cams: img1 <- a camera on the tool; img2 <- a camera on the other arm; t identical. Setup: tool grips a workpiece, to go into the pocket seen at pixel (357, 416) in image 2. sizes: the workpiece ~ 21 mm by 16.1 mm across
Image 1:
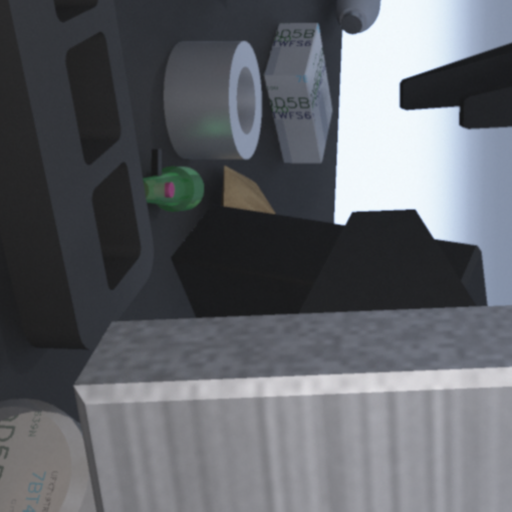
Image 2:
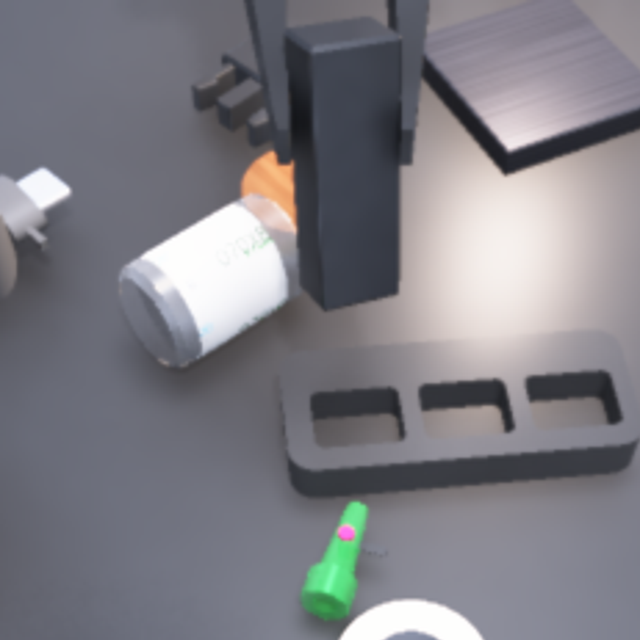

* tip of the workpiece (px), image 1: (204, 267)
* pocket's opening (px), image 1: (118, 225)
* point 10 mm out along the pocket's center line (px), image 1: (161, 226)
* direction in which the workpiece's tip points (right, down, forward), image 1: [-0.92, -0.13, 0.37]
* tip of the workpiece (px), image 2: (349, 291)
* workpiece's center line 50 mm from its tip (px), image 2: (342, 62)
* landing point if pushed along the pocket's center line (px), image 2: (348, 366)
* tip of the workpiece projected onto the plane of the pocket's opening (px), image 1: (83, 264)
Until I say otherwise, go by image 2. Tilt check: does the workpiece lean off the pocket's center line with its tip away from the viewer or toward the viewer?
toward
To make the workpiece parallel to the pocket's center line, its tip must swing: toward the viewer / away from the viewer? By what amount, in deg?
away, 16 deg
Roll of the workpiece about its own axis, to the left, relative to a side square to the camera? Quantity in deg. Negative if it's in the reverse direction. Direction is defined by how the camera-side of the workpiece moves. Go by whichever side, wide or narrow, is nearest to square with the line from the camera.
-23
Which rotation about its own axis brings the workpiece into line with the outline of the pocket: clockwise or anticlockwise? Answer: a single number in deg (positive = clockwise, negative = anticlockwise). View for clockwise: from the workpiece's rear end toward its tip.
17
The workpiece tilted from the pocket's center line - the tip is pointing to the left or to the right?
right
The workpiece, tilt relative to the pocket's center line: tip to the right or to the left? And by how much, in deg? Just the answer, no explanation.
right, 2 deg
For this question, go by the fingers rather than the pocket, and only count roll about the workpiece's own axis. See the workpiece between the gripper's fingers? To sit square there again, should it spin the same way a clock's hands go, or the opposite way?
It should spin the same way as a clock's hands, by 21°.
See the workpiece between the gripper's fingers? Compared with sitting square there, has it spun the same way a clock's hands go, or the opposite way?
It has spun the opposite way to a clock's hands, by 21°.
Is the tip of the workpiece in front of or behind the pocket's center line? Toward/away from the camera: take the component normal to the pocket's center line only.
behind
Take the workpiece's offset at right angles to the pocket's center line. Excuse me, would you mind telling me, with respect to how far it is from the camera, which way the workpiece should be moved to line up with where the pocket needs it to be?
Nearer the camera
